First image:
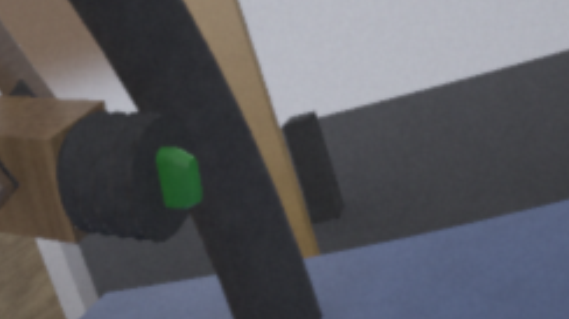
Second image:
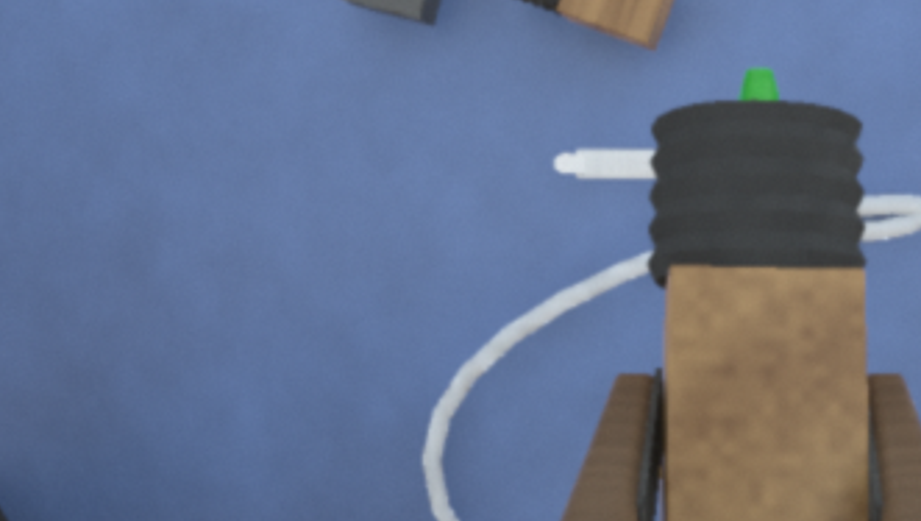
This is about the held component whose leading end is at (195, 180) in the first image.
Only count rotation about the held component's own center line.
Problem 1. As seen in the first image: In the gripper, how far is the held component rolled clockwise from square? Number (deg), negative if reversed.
-7
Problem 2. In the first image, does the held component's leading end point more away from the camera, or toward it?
Toward
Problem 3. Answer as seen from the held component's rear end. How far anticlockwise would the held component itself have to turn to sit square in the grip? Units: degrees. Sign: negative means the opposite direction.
7
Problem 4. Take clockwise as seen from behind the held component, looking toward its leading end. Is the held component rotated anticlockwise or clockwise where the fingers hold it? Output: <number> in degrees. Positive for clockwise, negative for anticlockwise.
7
